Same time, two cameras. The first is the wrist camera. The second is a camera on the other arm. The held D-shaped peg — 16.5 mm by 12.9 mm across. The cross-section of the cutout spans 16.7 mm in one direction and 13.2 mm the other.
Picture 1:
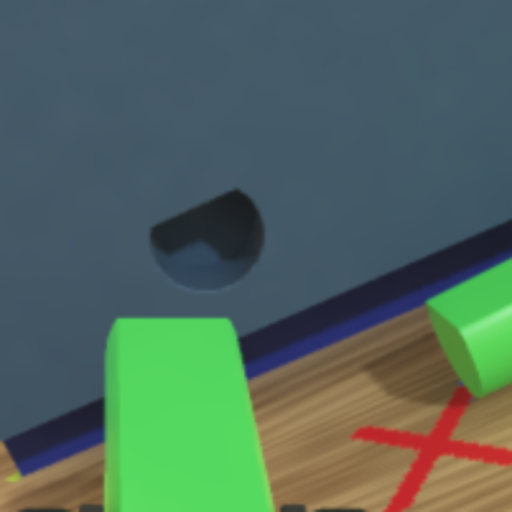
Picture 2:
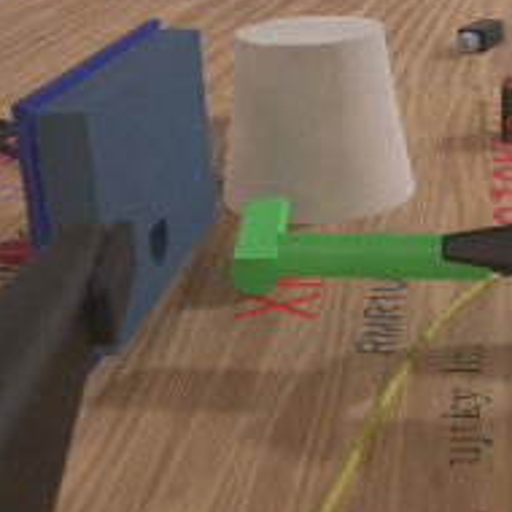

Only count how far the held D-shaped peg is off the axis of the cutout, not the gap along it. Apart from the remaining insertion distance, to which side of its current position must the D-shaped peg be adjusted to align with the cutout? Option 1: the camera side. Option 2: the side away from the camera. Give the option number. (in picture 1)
1
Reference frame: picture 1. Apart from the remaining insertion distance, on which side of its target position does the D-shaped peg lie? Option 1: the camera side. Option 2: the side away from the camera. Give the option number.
2
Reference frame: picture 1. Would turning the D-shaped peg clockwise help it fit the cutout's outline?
No.
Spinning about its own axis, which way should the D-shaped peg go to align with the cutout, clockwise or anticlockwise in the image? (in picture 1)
It should go anticlockwise.
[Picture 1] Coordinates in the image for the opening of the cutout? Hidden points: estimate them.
(207, 237)
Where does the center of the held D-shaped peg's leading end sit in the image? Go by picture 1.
(172, 353)
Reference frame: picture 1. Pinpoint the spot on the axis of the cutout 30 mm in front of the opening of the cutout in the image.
(221, 306)
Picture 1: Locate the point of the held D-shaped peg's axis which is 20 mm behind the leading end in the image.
(179, 419)
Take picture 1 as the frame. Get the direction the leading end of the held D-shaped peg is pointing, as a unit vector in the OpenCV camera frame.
[0.00, -0.45, 0.89]
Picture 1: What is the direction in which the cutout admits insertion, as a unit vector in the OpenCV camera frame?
[0.00, -0.45, 0.89]
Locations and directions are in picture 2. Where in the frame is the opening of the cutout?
(159, 239)
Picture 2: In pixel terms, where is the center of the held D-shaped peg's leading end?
(281, 248)
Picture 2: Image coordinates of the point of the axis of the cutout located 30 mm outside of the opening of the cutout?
(255, 240)
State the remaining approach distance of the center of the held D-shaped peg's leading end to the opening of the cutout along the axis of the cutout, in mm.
39 mm
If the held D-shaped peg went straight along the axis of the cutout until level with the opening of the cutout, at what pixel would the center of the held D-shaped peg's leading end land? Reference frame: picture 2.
(151, 247)
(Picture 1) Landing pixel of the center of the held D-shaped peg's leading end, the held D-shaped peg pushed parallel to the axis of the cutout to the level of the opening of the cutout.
(162, 255)
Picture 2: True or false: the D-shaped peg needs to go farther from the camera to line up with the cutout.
True
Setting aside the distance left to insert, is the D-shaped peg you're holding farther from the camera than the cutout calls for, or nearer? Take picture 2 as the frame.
Nearer
